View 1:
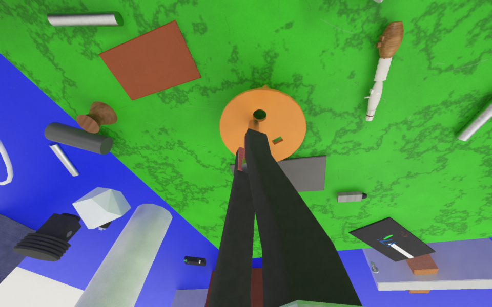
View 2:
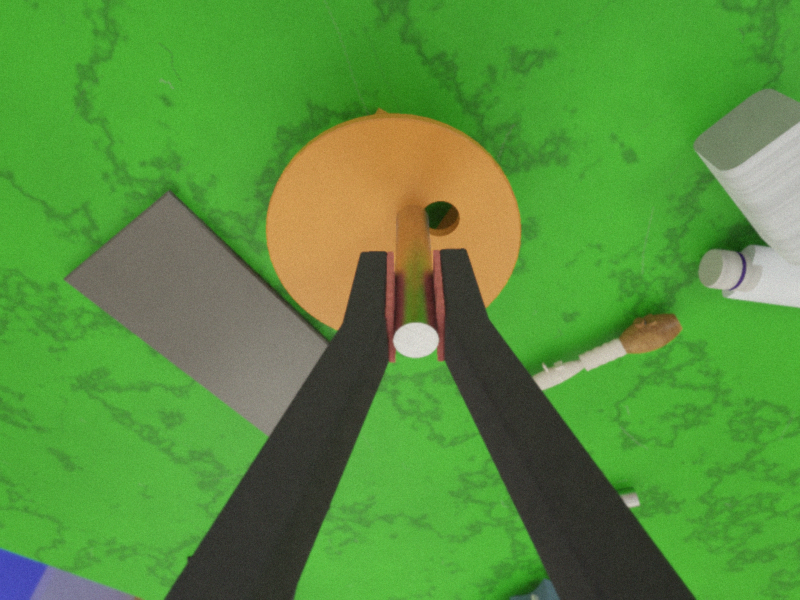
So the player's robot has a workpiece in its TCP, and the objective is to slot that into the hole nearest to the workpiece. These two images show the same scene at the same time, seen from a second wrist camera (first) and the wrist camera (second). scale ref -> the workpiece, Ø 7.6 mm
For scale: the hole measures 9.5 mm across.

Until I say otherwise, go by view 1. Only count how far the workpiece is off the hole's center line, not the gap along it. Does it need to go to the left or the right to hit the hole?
right
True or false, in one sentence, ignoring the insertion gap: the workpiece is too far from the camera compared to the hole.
True, it is too far from the camera.
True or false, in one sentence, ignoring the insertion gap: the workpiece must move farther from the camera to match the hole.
False, it must not move farther from the camera.
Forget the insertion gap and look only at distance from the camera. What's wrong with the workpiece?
Too far from the camera.
